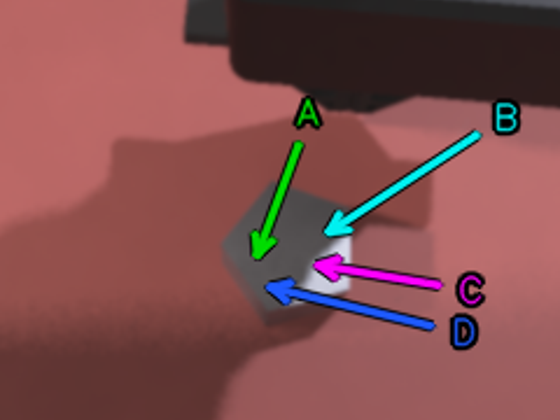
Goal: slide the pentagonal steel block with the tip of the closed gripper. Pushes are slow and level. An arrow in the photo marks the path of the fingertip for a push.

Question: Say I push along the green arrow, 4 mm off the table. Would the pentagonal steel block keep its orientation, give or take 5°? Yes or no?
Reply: No
